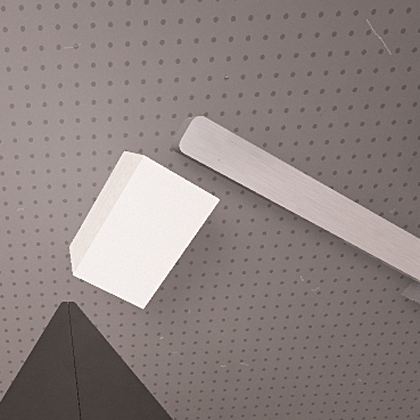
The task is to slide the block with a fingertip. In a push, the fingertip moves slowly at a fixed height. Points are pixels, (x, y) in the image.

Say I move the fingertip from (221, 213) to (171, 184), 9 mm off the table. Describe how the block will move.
It slides, and turns counterclockwise by about 25° (seen from above).
